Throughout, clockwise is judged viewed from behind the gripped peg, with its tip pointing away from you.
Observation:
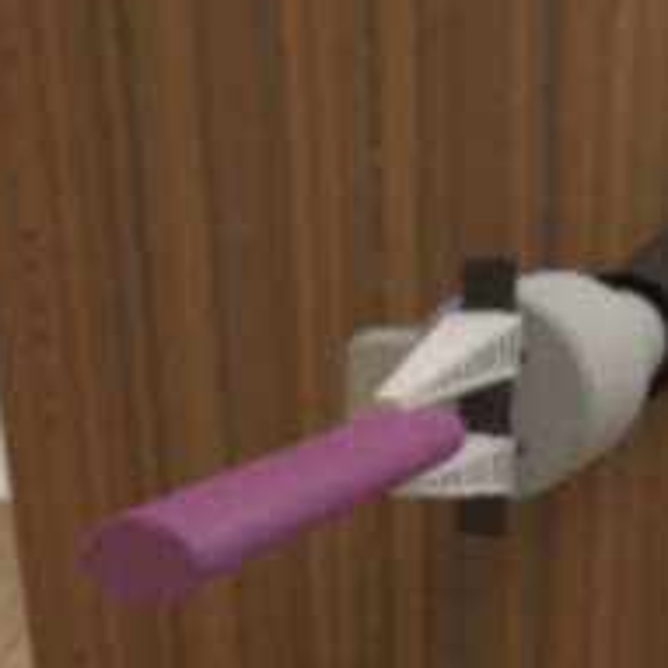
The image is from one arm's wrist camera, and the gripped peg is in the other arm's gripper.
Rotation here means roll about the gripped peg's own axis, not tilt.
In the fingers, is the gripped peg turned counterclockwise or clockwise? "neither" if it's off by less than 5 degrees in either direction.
clockwise
